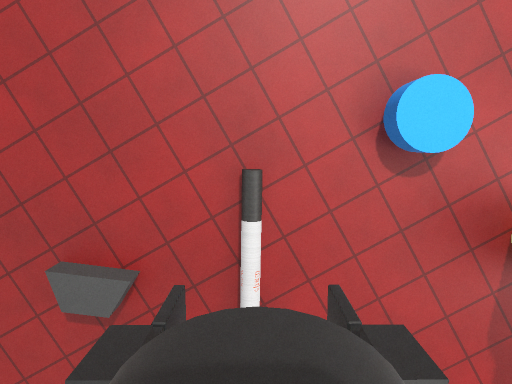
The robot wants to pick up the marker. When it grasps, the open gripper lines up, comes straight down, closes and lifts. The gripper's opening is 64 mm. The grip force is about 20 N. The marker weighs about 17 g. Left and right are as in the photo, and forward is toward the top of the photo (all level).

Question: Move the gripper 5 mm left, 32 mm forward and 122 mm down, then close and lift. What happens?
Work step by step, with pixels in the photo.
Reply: Open fingertips: [209, 196] and [290, 196]
Their height above the table: 7 mm
Way in: clear.
The fingers overlap it by 9 mm from their tips.
Width at the pads: 15 mm
Once gripped, the pads press on it head-on.
Weight: about 17 g
Center of mass: [250, 255], 49 mm horizontally from the middle of where it's gripped
The pads can hold that.
Answer: It's held firmly, and lifts cleanly.
